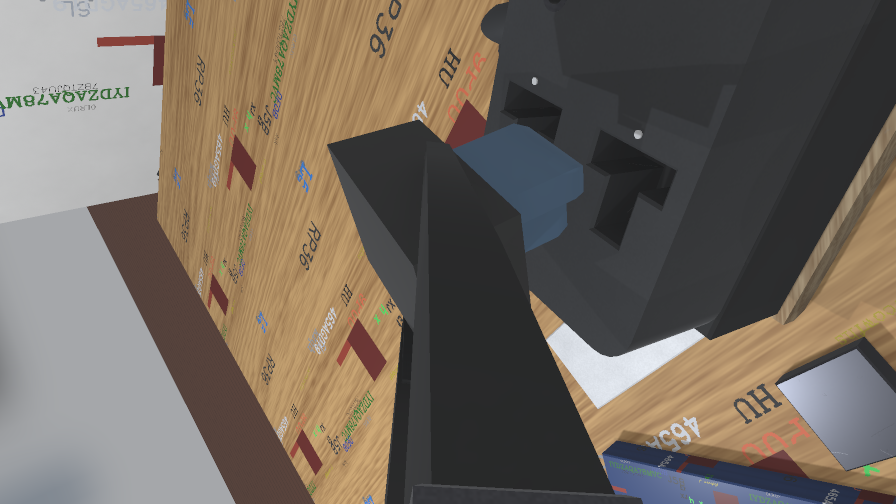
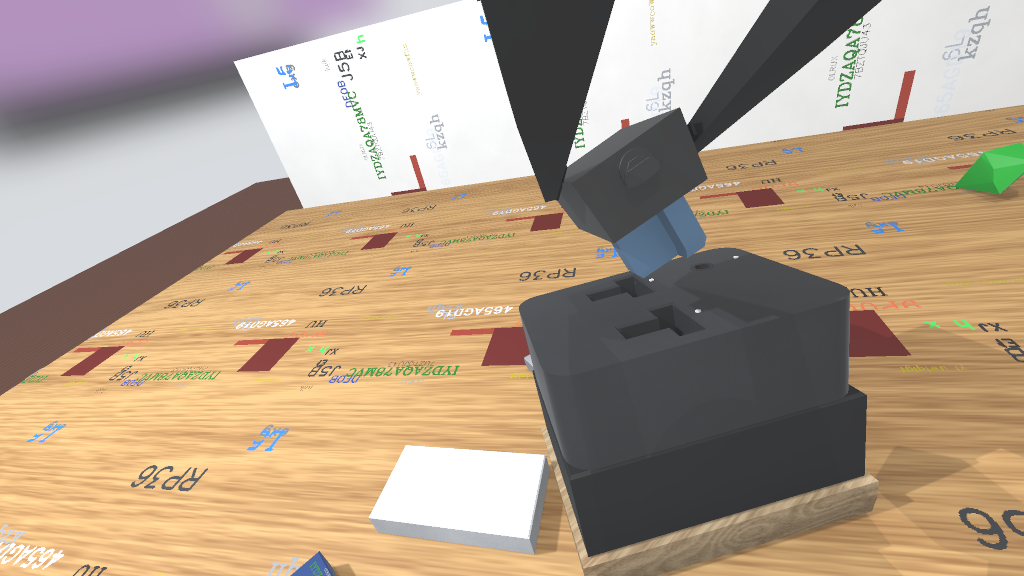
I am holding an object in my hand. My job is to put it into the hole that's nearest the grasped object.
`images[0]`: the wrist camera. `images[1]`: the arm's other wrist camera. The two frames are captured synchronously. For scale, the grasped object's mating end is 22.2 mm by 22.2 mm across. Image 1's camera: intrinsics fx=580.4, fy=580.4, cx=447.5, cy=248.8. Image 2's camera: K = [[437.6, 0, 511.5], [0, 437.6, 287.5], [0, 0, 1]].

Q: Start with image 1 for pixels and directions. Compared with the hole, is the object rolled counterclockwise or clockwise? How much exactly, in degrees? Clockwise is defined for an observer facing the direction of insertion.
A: 0°
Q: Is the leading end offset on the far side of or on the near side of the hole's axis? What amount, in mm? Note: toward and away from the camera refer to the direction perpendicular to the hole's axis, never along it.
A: 3 mm to the near side
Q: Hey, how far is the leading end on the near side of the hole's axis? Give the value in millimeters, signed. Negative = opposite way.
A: +3
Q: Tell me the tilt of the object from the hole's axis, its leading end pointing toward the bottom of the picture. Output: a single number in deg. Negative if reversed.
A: -15
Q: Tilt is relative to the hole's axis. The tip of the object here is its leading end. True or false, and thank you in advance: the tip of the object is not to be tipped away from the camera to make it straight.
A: False
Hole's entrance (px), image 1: (618, 195)
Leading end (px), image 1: (556, 183)
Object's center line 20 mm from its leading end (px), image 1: (476, 220)
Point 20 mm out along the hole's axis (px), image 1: (555, 205)
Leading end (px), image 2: (664, 259)
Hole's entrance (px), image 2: (655, 323)
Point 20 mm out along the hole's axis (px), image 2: (647, 269)
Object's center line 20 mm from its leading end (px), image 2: (634, 208)
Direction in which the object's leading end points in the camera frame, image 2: [0.57, 0.79, 0.24]
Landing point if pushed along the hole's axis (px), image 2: (672, 319)
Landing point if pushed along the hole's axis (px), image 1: (626, 173)
